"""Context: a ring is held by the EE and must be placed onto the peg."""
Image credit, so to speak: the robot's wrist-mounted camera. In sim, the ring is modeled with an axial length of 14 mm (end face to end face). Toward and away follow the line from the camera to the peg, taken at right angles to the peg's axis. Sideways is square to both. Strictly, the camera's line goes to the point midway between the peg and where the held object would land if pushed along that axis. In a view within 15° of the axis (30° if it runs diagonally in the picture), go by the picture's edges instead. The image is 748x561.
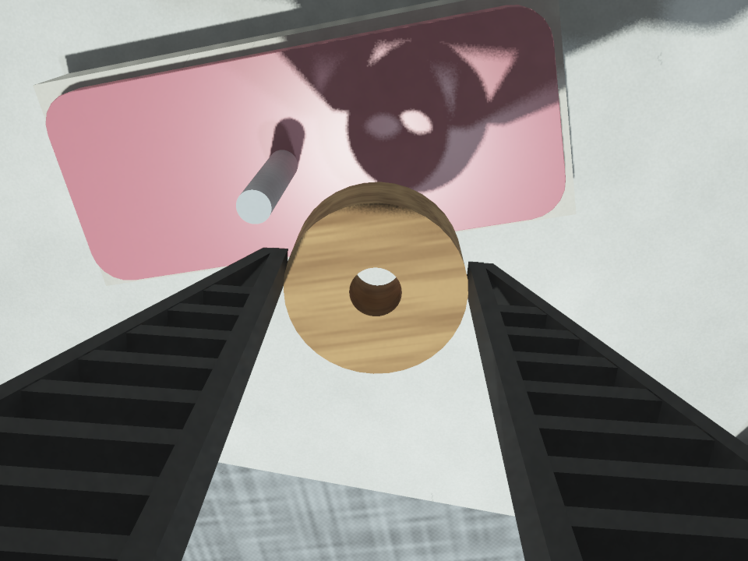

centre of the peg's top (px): [253, 207]
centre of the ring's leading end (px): [377, 263]
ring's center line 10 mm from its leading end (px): [376, 283]
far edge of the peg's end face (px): [247, 222]
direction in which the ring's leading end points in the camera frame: [0.03, -0.37, 0.93]
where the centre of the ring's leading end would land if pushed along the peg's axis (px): [383, 225]
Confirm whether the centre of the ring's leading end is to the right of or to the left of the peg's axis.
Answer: right
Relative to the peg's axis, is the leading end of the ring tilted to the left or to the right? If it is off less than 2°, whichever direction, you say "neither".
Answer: neither
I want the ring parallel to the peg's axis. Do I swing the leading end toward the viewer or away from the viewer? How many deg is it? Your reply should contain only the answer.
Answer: 2.9° toward
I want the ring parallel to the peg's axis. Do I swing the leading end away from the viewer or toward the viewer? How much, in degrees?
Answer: 2.9° toward
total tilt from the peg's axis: 3.1°
